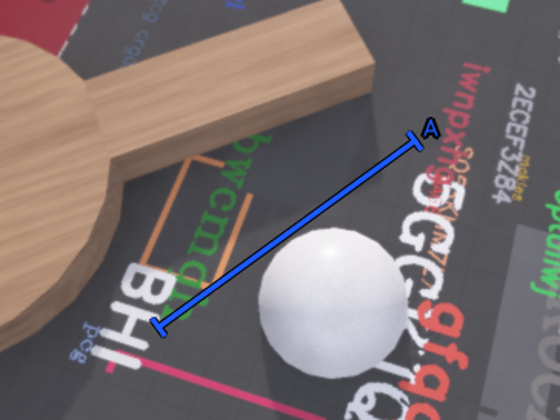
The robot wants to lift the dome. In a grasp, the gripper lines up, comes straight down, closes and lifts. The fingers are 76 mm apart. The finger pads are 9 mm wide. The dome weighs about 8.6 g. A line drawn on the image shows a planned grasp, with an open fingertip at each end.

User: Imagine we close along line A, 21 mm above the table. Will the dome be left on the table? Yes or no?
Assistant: Yes
